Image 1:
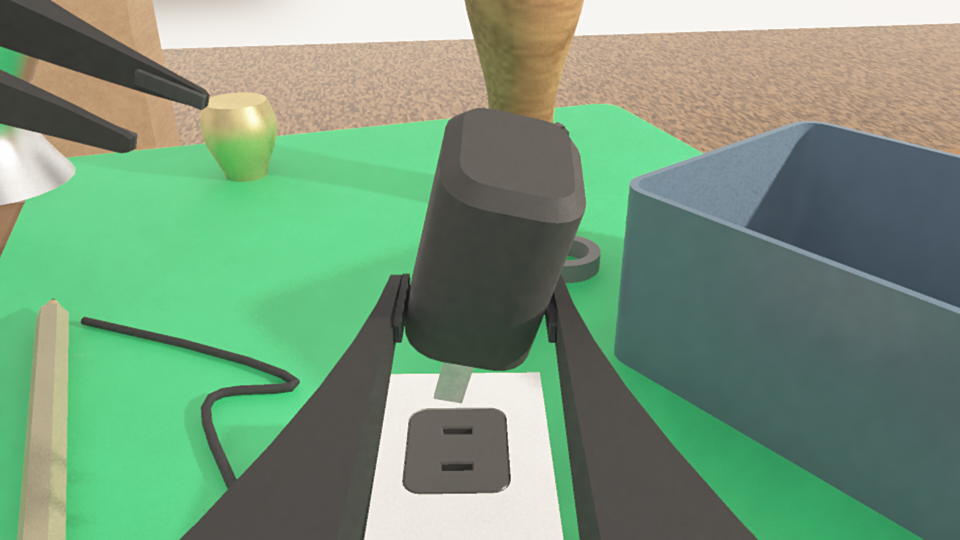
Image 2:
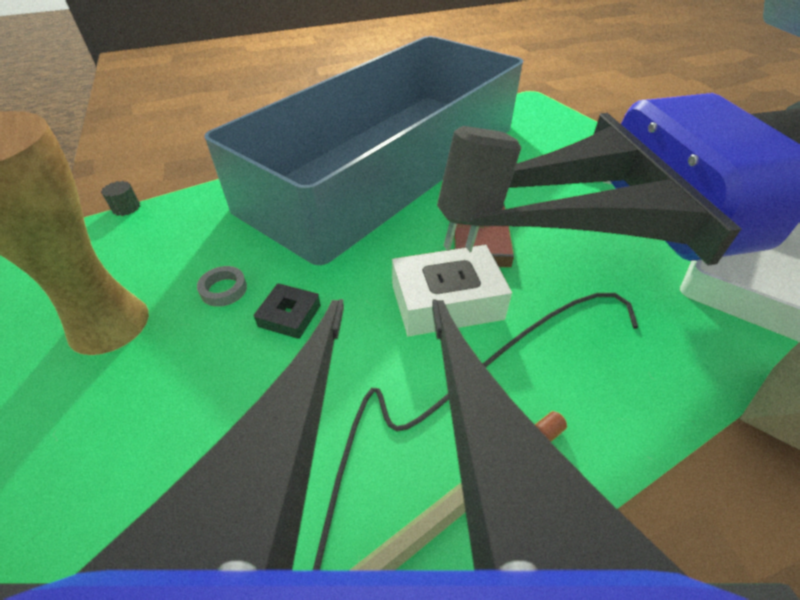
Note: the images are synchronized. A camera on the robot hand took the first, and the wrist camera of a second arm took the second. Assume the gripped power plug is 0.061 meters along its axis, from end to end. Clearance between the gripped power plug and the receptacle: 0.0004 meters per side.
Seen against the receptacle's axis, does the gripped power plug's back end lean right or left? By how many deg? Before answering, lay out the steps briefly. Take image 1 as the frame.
Leading end at (449, 377)
50 mm back along its center line: (503, 199)
If it were straight, that would be at (443, 163)
The difference has a component of 56.7 px right
At about 5.37 px/mm, that's 56.7 / 5.37 = 10.6 mm
Its back end leans asin(10.6 / 50) = 12° that way, so its leading end points left
So: 12° right
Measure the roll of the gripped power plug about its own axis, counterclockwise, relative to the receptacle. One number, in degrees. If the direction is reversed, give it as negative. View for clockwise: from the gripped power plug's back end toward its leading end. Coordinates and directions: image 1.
-1
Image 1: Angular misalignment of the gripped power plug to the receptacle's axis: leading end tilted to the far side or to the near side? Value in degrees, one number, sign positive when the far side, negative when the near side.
14
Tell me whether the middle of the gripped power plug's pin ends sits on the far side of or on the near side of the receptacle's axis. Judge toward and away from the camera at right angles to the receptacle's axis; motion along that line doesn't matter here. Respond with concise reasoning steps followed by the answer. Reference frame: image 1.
Image 1: leading end at (449, 377), receptacle at (457, 447)
Image 2: leading end at (457, 249), receptacle at (451, 276)
Let g be the gap along the axis, d the offset away from image 1's camera, and s the offset to the right in image 1
s ≈ -1.4 mm
In image 1 it looks 15.3 mm out along the axis: 0.76 g + 0.65 d = 15.3
In image 2 it looks 1.7 mm across the axis (right is positive): -0.92 d - 0.39 s = 1.7
Solving: g = 21.2 mm, d = -1.3 mm
So: near side
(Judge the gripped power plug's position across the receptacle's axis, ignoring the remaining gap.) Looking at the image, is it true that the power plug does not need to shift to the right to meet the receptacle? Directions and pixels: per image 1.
No
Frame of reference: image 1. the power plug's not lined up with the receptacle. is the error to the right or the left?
to the left
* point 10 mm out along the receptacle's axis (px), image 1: (456, 414)
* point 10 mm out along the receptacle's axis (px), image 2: (452, 263)
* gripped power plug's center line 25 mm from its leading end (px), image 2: (469, 205)
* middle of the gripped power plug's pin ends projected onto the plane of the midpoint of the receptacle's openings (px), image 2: (454, 277)
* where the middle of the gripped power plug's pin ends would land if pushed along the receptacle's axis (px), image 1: (451, 451)
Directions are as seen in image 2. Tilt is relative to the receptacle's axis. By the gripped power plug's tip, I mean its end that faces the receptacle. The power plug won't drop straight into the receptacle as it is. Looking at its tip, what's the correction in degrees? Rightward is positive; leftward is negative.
+8°
